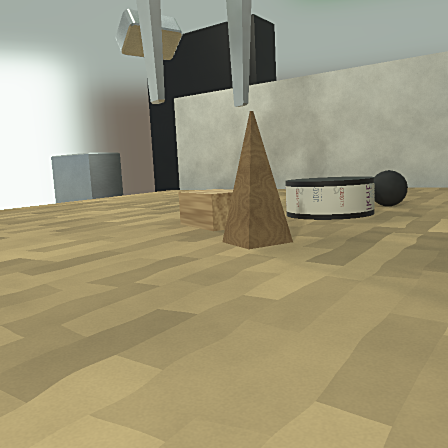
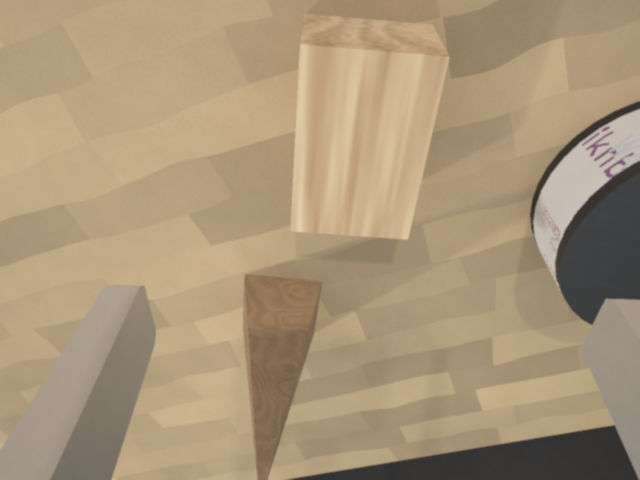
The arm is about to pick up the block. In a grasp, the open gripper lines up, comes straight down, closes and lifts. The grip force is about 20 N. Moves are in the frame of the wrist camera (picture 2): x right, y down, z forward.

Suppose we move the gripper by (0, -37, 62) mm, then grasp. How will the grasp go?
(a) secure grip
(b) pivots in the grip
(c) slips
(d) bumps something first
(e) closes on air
e

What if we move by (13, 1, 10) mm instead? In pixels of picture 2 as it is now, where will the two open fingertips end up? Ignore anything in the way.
(232, 309) and (633, 320)

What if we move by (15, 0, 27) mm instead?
(252, 293) and (597, 303)

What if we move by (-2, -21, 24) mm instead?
(177, 204) and (530, 214)

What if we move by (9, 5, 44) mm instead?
(236, 306) and (540, 314)

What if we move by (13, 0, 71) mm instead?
(264, 279) and (518, 286)
